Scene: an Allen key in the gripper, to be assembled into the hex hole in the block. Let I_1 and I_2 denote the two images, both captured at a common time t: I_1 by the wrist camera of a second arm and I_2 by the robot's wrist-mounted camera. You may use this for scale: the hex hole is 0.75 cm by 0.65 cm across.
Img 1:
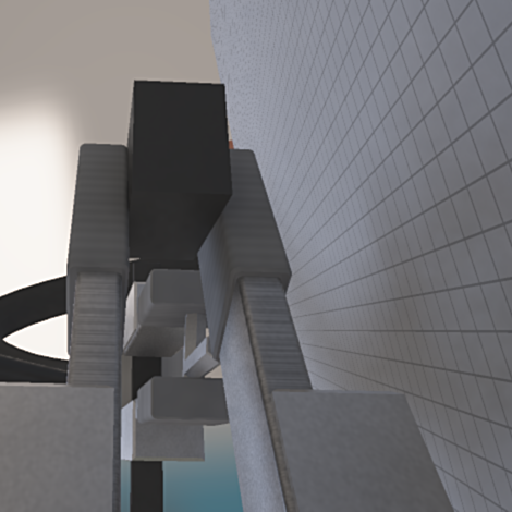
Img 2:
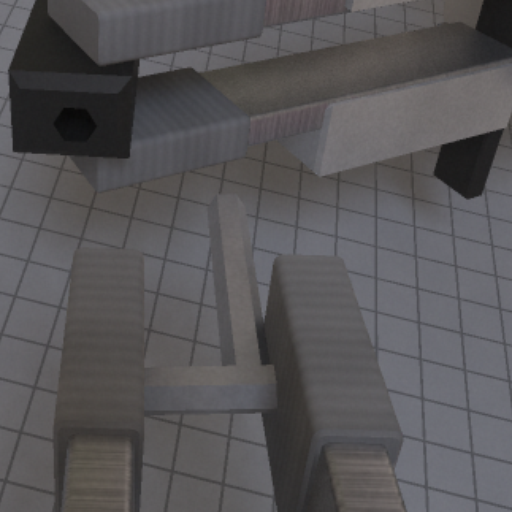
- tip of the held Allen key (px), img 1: [219, 346]
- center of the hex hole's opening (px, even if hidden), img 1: [158, 222]
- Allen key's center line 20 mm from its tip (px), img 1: [205, 358]
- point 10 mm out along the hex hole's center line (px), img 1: [155, 234]
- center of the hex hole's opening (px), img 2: [75, 125]
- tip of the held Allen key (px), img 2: [225, 206]
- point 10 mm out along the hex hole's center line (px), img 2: [68, 156]
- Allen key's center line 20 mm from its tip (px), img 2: [235, 282]
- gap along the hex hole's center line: 2.2 mm
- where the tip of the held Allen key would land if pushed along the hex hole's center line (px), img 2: [225, 198]
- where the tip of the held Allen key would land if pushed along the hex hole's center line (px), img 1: [221, 344]
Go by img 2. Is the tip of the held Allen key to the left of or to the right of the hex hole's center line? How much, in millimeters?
26.7 mm right
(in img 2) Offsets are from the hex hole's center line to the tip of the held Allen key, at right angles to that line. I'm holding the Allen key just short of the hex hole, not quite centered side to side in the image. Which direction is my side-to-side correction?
Leftward.
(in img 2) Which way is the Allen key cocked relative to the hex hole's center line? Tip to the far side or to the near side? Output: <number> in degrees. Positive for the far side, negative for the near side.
-0.7
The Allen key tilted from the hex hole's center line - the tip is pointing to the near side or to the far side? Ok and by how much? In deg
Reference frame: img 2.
0.7° to the near side
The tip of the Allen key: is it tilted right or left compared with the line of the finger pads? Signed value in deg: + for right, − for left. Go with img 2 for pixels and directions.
0.2
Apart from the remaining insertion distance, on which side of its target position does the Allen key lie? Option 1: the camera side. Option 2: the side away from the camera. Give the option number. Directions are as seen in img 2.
2
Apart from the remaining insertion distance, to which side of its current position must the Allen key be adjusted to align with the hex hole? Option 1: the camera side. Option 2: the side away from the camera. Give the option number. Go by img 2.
1
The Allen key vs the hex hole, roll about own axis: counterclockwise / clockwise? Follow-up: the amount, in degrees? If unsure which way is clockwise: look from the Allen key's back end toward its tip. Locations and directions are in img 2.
4.6° counterclockwise
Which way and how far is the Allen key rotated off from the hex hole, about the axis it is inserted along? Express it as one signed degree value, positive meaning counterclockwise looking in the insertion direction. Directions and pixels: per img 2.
+4.6°
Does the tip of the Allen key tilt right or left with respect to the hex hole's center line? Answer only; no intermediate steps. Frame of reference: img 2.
left
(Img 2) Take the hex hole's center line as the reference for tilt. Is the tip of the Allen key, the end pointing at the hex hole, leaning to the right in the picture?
No
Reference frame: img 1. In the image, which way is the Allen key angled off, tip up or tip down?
Tip up
